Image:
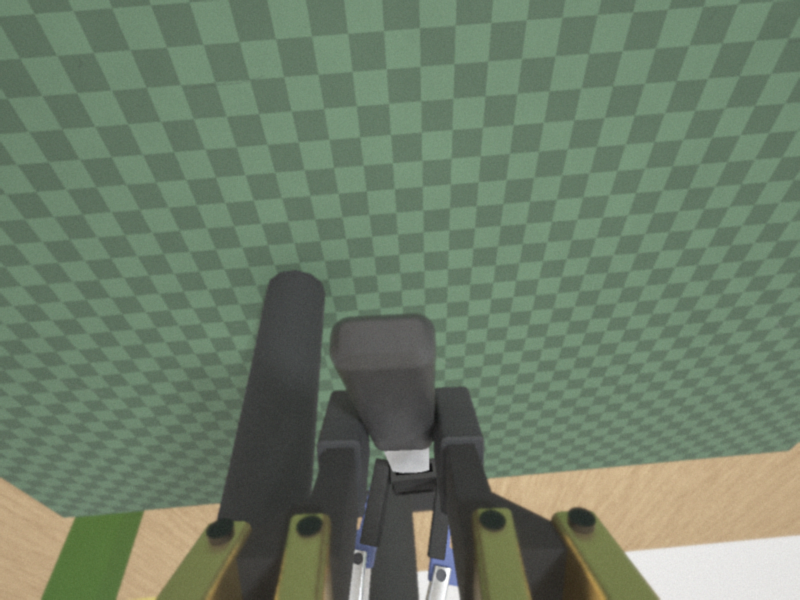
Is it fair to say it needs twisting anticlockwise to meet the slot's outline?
Yes
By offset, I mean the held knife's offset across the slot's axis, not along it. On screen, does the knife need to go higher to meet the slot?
Yes
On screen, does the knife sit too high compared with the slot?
No
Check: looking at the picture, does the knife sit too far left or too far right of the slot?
Too far left
